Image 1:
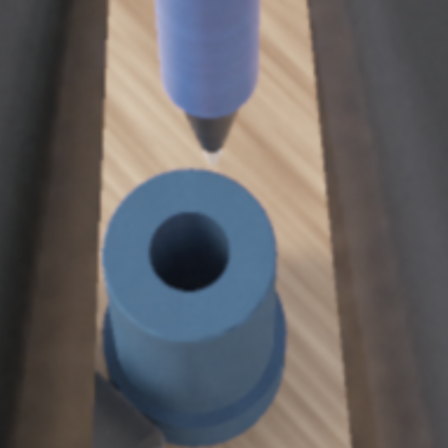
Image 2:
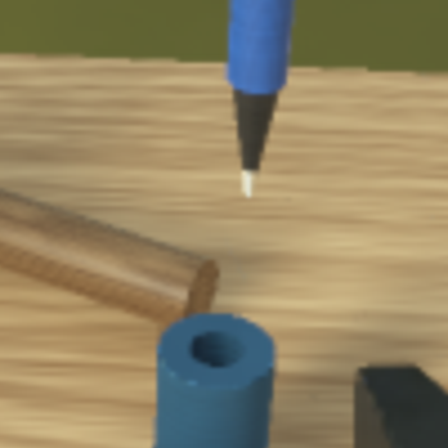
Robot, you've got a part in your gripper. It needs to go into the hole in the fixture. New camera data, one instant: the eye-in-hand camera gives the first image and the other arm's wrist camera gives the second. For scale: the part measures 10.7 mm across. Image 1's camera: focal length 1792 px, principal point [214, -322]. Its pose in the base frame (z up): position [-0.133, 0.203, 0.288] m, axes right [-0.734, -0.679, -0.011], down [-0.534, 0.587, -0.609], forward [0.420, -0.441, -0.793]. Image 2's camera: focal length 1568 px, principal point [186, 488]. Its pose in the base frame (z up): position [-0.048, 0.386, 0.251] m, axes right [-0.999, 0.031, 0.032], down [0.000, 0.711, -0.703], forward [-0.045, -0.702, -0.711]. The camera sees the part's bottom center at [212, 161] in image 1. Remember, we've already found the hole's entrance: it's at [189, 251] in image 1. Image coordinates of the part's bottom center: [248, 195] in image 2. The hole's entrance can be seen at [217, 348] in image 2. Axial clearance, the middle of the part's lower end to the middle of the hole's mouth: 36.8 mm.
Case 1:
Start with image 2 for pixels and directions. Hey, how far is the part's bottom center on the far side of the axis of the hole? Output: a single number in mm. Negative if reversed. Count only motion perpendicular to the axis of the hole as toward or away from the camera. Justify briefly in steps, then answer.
Image 2: bottom at [248, 195], hole at [217, 348]
Image 1: bottom at [212, 161], hole at [189, 251]
Let g be the gap along the axis, d the offset away from image 2's camera, and s the offset to the right in image 2
s ≈ 4.1 mm
In image 2 it looks 28.9 mm out along the axis: 0.76 g + 0.64 d - 0.01 s = 28.9
In image 1 it looks 3.5 mm across the axis (right is positive): 0.79 d + 0.61 s = 3.5
Solving: g = 37.0 mm, d = 1.3 mm
Answer: 1.3
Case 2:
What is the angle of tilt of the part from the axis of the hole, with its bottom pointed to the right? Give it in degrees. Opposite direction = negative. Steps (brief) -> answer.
Bottom at [248, 195]
30 mm back along its center line: [259, 50]
If it were straight, that would be at [259, 50]
The difference has a component of 0.0 px to the left
At about 5.78 px/mm, that's 0.0 / 5.78 = 0.0 mm
Its rear end leans asin(0.0 / 30) = 0° that way
Answer: 0
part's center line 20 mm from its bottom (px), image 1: [210, 90]
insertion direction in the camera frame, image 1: [0.01, 0.61, 0.79]
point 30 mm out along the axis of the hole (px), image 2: [224, 227]
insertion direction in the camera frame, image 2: [-0.03, 0.70, 0.71]
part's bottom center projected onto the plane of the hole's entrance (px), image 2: [237, 346]
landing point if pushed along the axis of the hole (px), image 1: [215, 267]
